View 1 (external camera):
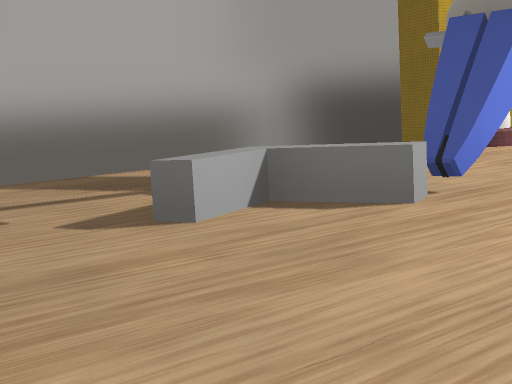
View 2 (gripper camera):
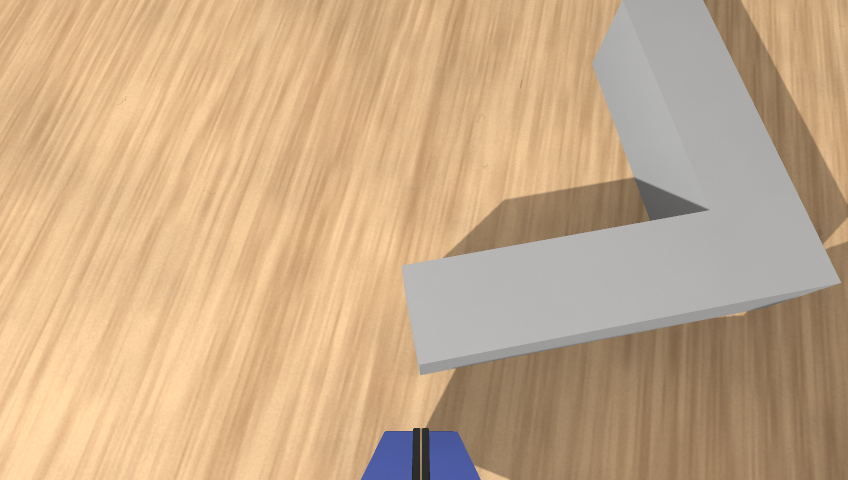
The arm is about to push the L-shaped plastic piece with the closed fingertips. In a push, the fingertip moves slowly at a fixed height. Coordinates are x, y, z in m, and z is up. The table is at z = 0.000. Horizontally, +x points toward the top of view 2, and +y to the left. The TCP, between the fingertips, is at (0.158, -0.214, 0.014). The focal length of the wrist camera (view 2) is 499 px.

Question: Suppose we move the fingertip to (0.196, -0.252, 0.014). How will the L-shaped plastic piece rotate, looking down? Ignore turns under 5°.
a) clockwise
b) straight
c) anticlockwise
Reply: a
